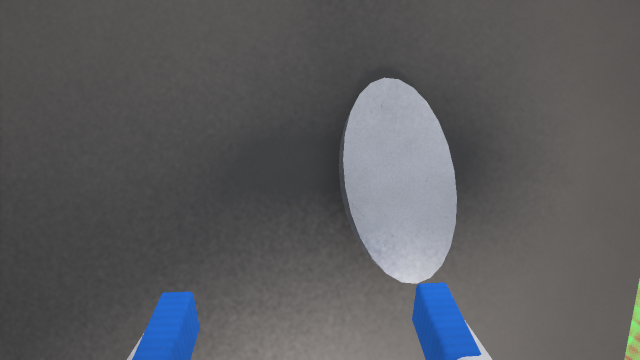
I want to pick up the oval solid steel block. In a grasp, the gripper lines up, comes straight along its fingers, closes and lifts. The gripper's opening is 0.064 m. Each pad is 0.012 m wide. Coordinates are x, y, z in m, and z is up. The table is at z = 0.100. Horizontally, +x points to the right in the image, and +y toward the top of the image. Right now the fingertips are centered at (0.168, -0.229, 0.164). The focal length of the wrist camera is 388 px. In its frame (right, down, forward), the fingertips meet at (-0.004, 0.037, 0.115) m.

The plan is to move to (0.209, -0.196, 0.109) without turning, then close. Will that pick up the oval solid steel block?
Yes.

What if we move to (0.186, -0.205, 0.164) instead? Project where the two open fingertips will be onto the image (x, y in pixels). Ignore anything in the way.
(260, 228) and (471, 222)

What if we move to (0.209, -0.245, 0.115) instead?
(328, 319) and (478, 313)

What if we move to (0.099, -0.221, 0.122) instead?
(52, 264) and (216, 259)
